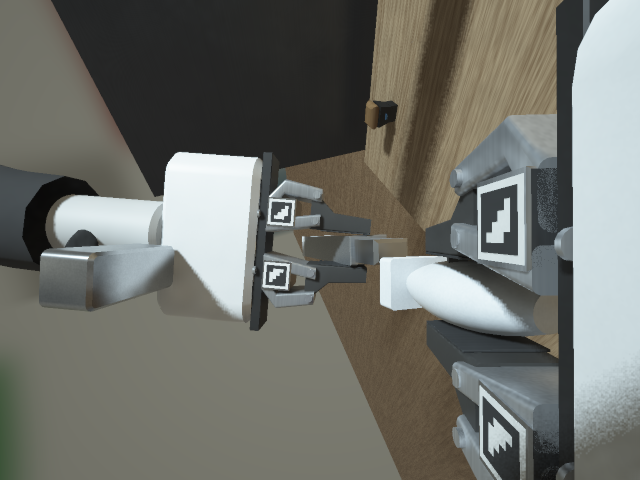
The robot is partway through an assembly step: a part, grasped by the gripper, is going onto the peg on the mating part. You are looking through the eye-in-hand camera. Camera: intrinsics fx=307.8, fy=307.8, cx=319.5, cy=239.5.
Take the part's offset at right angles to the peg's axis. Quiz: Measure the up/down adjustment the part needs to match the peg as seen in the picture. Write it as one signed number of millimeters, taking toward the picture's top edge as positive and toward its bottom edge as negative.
+12 mm
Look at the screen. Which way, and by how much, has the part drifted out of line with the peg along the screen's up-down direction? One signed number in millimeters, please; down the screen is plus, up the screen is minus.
+12 mm
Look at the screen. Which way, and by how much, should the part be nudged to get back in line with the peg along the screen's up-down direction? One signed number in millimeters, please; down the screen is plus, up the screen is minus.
-12 mm
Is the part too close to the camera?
Yes.
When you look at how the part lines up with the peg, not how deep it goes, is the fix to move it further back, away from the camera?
Yes
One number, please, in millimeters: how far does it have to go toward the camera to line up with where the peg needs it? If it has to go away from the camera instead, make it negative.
-3 mm
